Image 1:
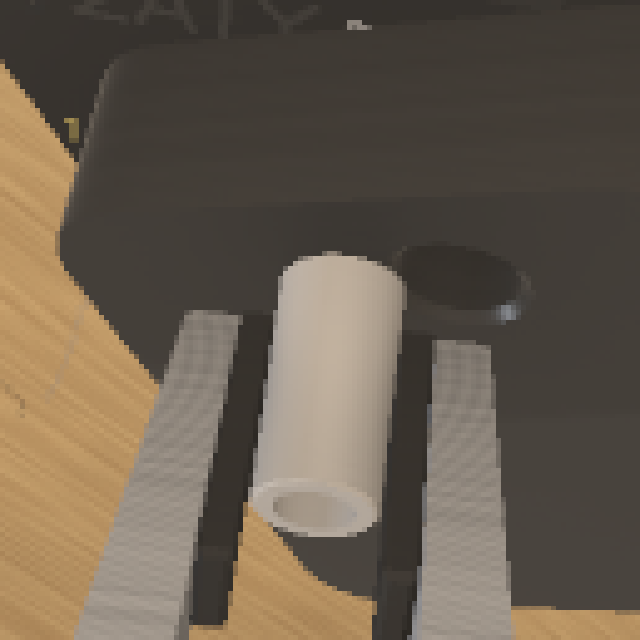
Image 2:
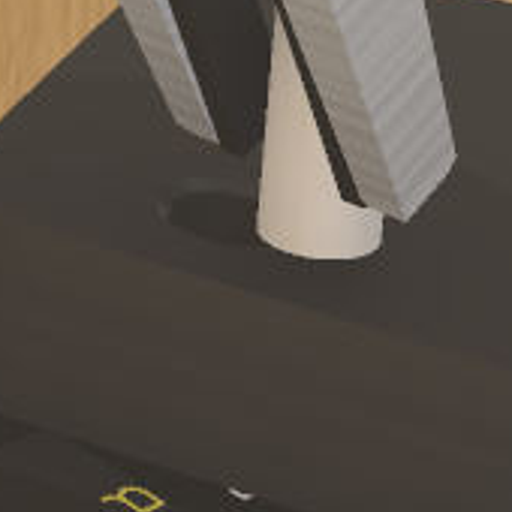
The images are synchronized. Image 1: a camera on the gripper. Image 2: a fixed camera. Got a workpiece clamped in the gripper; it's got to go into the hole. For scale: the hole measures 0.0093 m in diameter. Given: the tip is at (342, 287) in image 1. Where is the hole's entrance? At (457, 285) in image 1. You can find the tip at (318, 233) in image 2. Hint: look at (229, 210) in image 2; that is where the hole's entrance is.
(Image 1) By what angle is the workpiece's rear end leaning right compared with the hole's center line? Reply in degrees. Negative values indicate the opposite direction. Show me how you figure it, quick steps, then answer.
Tip at (342, 287)
10 mm back along its center line: (327, 408)
If it were straight, that would be at (315, 406)
The difference has a component of 12.1 px right
At about 14.22 px/mm, that's 12.1 / 14.22 = 0.9 mm
Its rear end leans asin(0.9 / 10) = 5° that way, so its tip points left
So: 5
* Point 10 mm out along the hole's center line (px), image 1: (432, 405)
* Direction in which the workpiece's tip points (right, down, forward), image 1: [0.15, -0.90, 0.41]
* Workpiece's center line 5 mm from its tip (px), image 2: (324, 168)
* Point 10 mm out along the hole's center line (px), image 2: (249, 86)
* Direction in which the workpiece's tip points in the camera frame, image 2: [-0.07, 0.98, 0.18]
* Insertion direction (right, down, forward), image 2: [-0.13, 0.96, 0.23]
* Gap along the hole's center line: 1.7 mm
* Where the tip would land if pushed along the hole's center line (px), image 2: (315, 254)
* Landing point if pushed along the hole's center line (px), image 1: (347, 268)

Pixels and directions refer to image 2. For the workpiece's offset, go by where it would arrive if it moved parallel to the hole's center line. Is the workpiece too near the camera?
Yes

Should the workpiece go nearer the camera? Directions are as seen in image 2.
No

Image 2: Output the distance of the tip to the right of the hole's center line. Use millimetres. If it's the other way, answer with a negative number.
6.7

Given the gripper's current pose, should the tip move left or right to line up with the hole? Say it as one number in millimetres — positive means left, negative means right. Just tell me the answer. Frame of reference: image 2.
6.7
